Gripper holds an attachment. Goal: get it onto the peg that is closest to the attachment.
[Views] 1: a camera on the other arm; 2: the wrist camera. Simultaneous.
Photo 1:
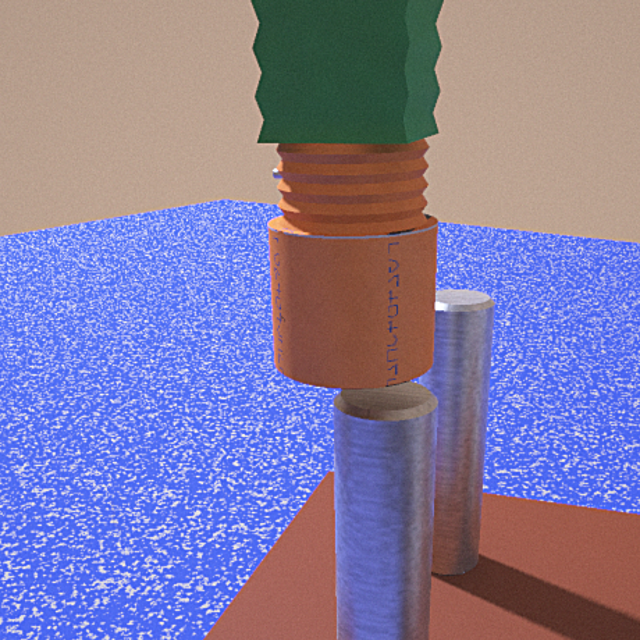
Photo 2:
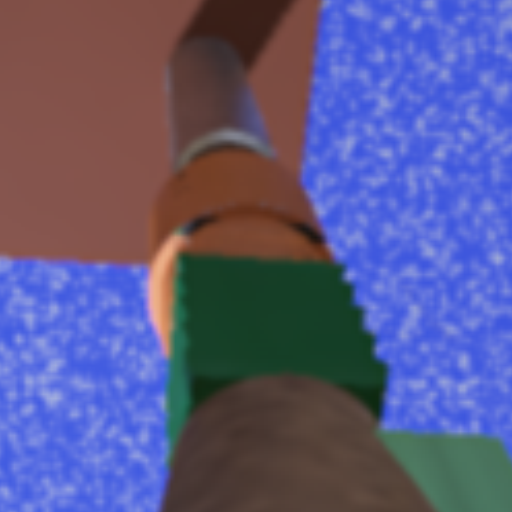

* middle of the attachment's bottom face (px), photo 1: [353, 361]
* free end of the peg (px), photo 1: [385, 393]
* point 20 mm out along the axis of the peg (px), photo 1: [387, 258]
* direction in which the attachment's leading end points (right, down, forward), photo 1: [0.02, 0.92, 0.39]
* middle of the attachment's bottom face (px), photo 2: [232, 230]
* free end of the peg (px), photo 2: [227, 185]
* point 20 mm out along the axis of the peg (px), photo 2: [238, 241]
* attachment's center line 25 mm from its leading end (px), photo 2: [248, 313]
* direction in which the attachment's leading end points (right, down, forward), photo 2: [0.00, -0.33, 0.94]
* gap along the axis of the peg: 5 mm
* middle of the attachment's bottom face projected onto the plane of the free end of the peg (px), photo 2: [229, 217]
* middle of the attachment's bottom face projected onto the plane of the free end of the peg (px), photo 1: [353, 392]
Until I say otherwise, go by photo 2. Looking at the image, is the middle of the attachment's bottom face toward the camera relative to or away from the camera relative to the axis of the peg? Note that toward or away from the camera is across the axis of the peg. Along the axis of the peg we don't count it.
away
